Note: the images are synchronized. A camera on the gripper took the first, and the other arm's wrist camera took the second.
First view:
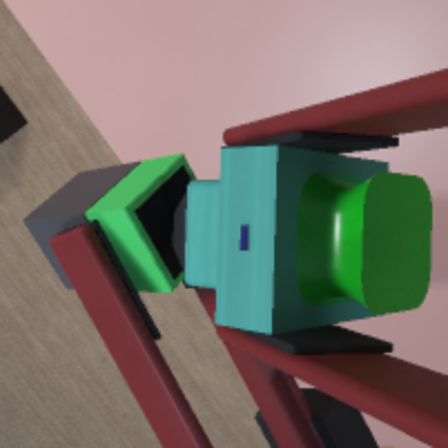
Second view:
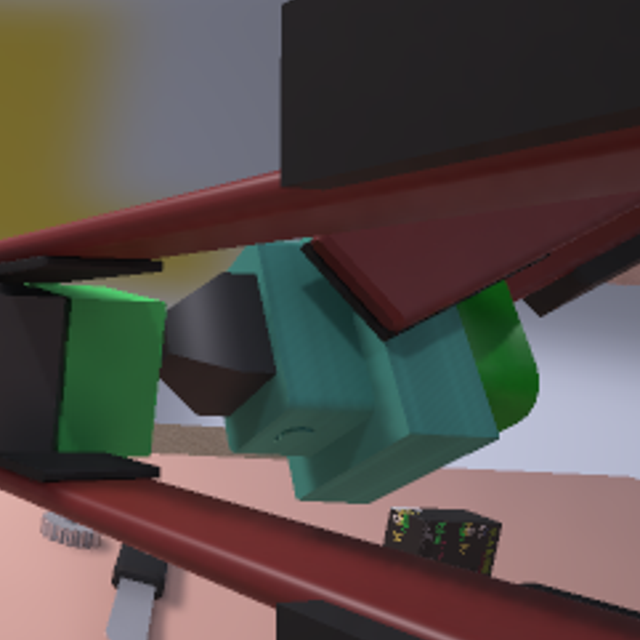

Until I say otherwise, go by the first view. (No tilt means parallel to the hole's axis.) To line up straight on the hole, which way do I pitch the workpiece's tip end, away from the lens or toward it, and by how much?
Away from the lens, 3°
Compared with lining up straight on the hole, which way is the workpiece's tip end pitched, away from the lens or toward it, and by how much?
Toward the lens, 3°
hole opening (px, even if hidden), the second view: [126, 365]
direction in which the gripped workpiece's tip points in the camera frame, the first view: [-0.69, -0.01, 0.73]
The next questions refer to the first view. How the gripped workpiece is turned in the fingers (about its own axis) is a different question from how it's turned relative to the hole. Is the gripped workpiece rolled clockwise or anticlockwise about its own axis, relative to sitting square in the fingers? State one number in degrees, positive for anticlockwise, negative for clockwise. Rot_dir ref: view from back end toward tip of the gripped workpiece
0
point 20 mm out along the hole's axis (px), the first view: [245, 216]
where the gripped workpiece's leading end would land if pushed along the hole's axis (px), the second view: [128, 341]
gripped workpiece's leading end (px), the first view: [184, 229]
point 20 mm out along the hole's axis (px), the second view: [243, 370]
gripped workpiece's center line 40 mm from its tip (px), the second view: [407, 356]
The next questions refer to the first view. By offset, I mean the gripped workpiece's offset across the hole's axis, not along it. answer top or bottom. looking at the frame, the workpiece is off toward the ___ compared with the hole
bottom
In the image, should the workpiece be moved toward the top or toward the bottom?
Top
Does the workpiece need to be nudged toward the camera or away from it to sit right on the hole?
Away from it
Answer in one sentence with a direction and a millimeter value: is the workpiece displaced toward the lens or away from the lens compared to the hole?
It is displaced 3.4 mm toward the lens.
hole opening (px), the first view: [178, 221]
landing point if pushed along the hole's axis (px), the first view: [169, 230]
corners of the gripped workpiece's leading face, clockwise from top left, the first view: [173, 213], [195, 214], [194, 245], [172, 246]
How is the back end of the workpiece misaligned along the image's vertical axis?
Tilted down
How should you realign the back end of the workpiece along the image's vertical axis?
Tilt it up
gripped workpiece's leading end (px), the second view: [158, 343]
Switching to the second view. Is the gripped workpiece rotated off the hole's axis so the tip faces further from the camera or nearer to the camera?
further
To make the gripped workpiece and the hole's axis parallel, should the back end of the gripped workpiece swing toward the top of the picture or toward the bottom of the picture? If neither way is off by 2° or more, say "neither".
neither
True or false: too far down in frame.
False
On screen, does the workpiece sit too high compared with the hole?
Yes
